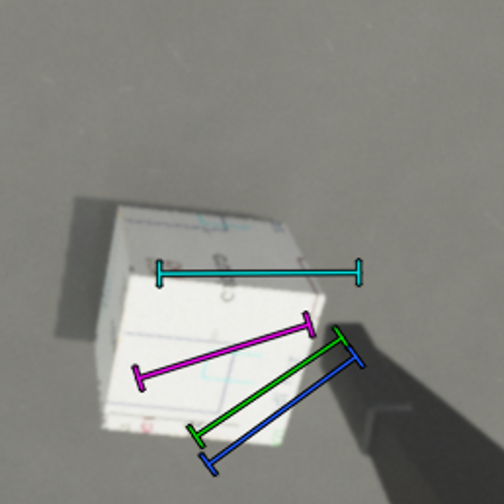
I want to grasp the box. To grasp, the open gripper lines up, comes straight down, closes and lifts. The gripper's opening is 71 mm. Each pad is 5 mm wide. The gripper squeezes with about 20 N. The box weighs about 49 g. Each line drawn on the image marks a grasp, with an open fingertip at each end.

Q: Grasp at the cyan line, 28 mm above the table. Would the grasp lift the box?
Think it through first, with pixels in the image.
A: Open fingertips: [159, 273] and [358, 272]
Way in: a finger hits the box at [154, 295].
Answer: No.
